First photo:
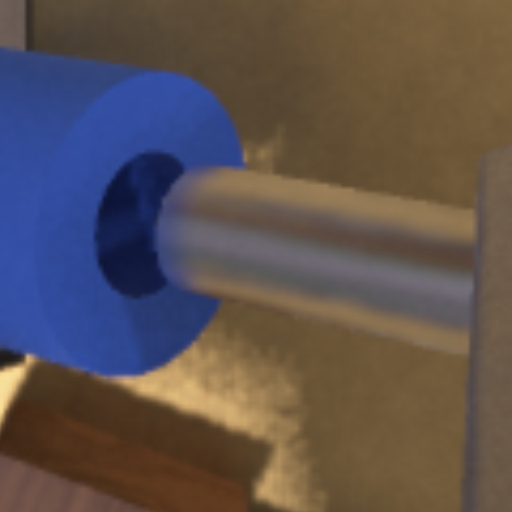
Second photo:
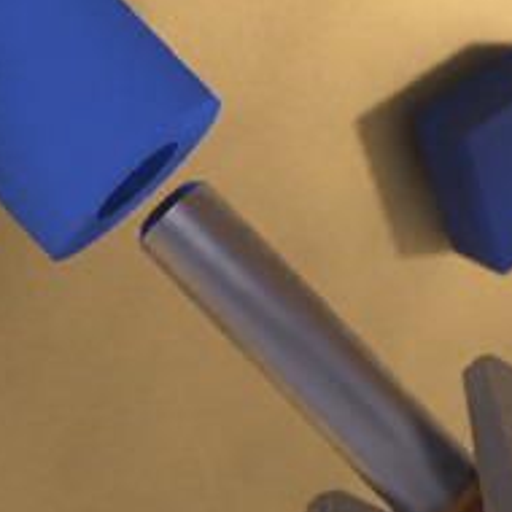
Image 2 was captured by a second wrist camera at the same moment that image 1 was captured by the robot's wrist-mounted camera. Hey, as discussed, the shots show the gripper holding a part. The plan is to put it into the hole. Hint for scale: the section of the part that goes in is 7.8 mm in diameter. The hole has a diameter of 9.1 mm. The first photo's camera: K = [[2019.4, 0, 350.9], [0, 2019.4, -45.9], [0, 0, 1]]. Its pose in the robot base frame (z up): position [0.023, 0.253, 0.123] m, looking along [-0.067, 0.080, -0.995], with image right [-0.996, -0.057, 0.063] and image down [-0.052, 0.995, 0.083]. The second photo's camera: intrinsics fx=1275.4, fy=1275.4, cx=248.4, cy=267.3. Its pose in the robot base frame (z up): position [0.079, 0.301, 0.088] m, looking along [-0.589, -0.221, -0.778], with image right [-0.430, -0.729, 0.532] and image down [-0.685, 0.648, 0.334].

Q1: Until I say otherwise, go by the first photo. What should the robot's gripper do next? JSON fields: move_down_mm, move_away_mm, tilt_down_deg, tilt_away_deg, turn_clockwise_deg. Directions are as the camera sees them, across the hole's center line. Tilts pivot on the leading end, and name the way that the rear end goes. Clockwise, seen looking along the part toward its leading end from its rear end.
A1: {"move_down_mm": 0.5, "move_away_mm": -0.3, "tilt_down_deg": 0, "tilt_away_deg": 0, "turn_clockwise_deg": 0}
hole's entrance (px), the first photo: (147, 224)
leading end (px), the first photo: (187, 225)
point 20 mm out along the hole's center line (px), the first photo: (410, 279)
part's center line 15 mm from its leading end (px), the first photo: (384, 265)
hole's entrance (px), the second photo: (137, 181)
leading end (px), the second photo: (165, 205)
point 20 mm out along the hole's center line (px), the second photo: (306, 358)
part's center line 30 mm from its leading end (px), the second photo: (422, 472)
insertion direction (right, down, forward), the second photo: [-0.69, -0.72, 0.07]
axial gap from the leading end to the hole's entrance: 3.0 mm
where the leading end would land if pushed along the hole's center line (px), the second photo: (140, 179)
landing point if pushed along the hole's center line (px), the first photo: (151, 217)
